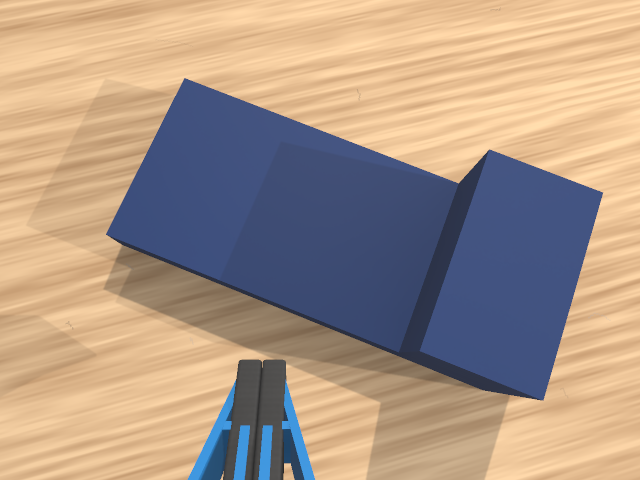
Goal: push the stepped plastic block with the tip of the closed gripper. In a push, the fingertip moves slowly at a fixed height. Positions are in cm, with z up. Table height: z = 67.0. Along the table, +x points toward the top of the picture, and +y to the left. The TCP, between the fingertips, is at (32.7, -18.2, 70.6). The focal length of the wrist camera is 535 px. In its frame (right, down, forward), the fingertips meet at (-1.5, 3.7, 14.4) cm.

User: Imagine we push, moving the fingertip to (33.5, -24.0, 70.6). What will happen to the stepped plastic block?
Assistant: It slides, and turns counterclockwise by about 20° (seen from above).

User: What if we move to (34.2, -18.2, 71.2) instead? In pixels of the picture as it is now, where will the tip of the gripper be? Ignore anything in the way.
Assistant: (262, 320)

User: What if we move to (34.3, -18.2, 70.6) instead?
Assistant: (264, 316)
